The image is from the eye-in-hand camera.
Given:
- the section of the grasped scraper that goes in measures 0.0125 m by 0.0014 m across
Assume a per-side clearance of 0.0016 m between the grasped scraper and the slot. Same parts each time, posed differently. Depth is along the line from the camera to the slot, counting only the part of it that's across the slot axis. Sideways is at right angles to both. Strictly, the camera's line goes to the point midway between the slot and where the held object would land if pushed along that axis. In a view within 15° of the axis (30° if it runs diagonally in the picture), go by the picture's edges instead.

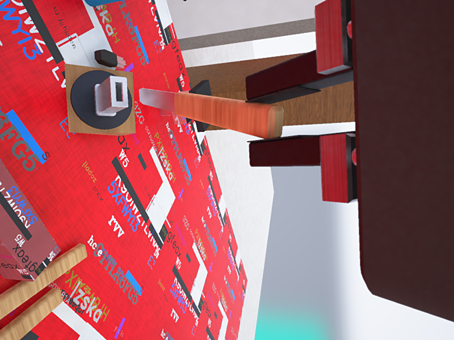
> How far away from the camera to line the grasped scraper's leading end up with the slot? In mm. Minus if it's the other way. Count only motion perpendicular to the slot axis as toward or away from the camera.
-8.2

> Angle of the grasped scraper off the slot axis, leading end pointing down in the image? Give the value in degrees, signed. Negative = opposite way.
-12

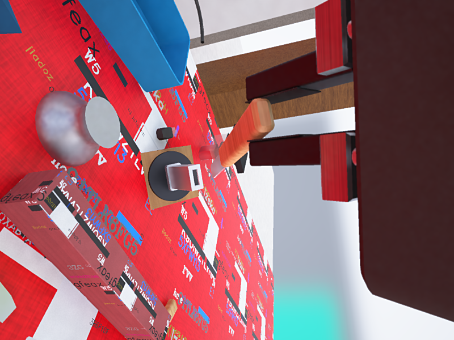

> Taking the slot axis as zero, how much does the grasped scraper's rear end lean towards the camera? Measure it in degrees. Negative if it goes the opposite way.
26

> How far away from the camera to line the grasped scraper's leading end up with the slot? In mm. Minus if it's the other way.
-0.5

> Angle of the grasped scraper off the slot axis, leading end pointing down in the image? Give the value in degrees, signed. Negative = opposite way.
8

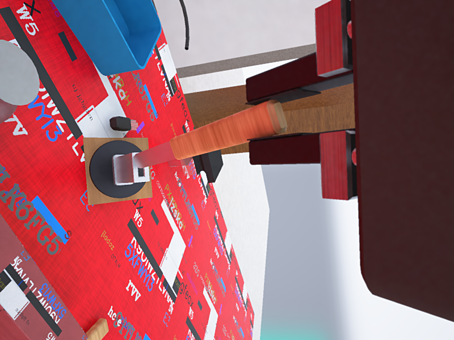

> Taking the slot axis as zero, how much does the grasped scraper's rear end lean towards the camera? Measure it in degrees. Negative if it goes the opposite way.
-1

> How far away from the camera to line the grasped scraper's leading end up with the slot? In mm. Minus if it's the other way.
3.8

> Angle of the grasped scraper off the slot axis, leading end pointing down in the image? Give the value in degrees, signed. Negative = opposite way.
3
